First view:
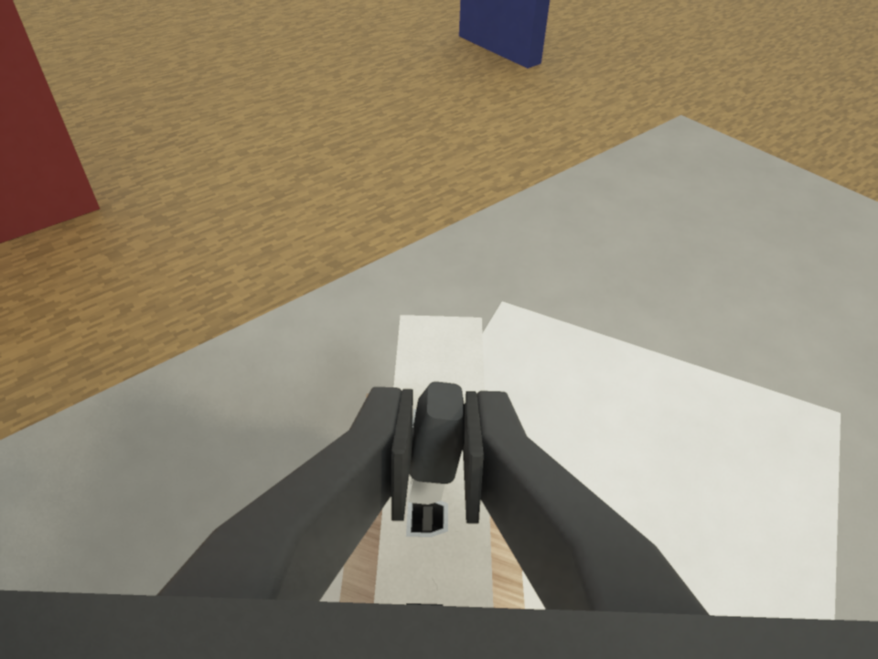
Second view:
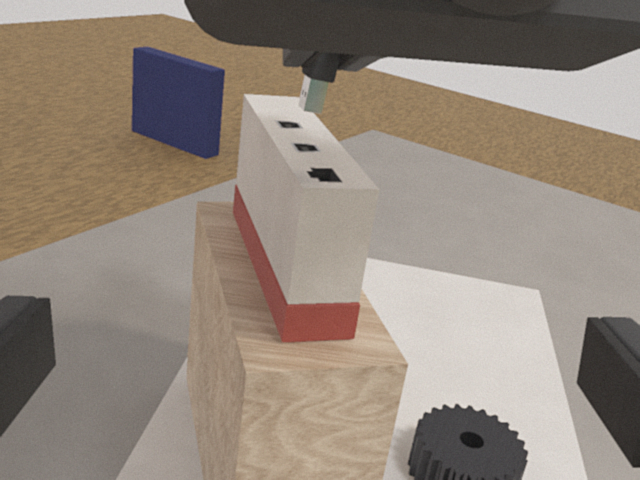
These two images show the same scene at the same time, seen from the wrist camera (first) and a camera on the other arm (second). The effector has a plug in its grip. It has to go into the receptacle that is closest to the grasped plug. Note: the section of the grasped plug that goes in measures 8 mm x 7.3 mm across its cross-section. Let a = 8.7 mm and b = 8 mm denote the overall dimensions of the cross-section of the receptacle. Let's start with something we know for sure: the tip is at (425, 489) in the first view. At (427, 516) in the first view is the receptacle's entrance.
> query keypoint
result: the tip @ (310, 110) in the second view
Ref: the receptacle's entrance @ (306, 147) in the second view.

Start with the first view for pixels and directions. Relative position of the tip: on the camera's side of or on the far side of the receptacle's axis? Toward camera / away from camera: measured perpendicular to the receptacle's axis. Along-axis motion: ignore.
Camera's side

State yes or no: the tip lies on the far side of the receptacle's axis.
No

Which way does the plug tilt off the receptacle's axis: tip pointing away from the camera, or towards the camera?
Towards

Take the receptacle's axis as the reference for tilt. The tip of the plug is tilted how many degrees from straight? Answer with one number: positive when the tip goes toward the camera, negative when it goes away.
+3°

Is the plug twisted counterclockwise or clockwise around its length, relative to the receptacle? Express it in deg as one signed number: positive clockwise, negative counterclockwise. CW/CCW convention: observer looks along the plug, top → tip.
0

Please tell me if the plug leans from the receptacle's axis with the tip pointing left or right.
Left

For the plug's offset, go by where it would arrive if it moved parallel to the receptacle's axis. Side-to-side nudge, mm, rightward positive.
0.7 mm

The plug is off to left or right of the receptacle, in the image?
Left
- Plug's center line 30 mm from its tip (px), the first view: (444, 401)
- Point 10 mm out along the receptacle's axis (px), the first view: (428, 495)
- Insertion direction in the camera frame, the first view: [-0.03, 0.71, 0.71]
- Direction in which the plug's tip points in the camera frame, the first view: [-0.14, 0.74, 0.66]
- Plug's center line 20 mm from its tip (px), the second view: (322, 55)
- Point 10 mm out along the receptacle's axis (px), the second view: (309, 122)
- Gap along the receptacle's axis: 14.8 mm
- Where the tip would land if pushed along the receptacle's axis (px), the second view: (305, 148)
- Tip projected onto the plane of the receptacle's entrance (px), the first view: (424, 521)
